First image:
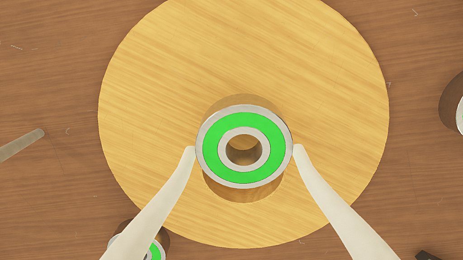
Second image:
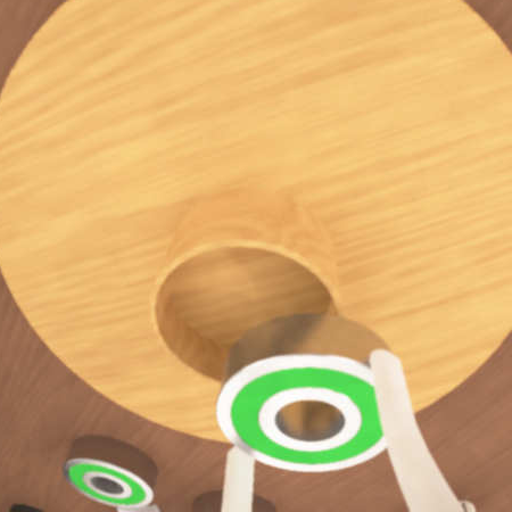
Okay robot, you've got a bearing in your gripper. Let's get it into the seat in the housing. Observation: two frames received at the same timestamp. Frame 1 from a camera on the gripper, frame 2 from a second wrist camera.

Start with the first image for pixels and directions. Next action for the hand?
Tilt the bearing's tail end 4° to the near side, pivoting on its leading end. Shift the bearing 21.3 mm to the far side. Then slide it straight in.
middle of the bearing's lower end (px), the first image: (243, 135)
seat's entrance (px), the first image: (242, 169)
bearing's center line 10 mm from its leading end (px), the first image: (243, 146)
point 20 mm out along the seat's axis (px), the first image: (243, 193)
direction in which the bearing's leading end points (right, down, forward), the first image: [0.01, -0.45, 0.89]
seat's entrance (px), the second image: (245, 324)
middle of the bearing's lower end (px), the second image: (311, 379)
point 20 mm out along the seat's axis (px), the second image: (237, 389)
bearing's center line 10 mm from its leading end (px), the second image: (310, 410)
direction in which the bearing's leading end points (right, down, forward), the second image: [0.04, -0.38, 0.92]
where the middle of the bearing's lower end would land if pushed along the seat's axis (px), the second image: (310, 368)
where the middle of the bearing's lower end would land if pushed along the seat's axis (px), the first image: (242, 132)
